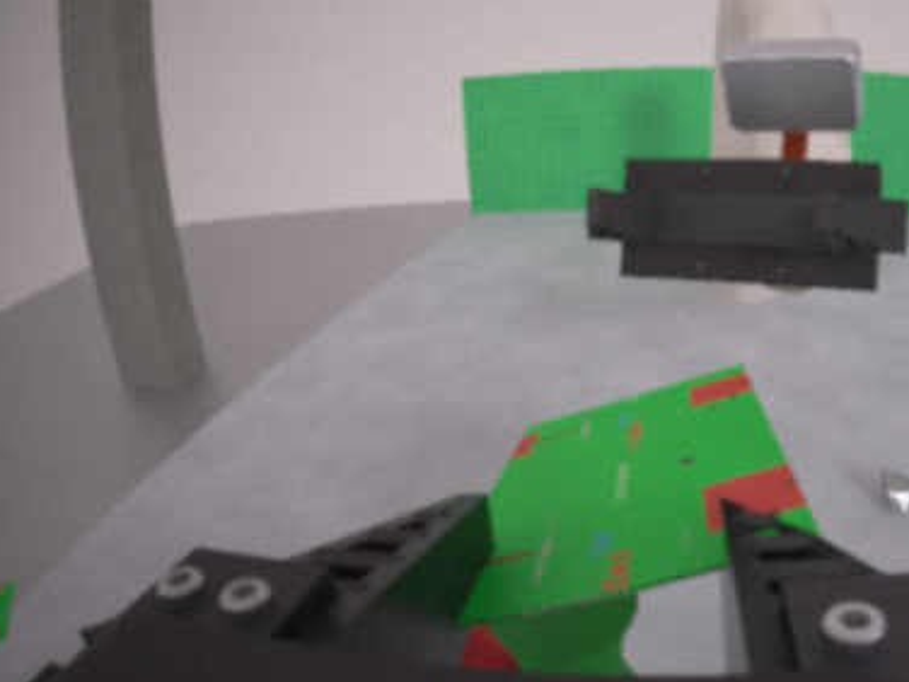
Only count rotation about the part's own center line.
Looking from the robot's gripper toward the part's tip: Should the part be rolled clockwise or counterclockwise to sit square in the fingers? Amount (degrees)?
Clockwise, 16°
